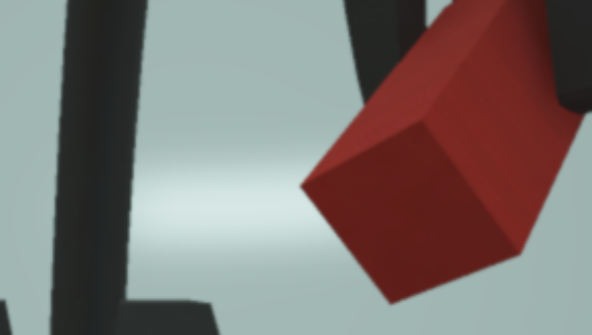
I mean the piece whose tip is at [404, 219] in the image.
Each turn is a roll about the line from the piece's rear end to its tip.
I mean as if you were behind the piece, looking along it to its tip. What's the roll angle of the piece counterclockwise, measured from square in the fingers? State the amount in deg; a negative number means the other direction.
-13

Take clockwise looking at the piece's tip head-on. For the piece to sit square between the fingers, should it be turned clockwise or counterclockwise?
Clockwise

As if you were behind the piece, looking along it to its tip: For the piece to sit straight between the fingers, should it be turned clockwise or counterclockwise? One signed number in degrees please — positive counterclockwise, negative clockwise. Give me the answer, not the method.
13
